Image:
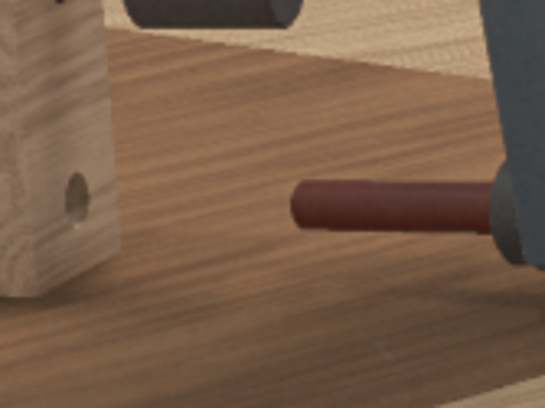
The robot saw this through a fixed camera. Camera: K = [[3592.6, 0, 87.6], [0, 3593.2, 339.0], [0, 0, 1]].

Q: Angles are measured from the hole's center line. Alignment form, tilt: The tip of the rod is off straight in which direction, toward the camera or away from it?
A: The tip is off straight by 10.7° away from the camera.

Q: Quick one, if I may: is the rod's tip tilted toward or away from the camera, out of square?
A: Away

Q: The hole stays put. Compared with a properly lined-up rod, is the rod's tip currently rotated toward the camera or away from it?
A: The tip is rotated 10.7° away from the camera.
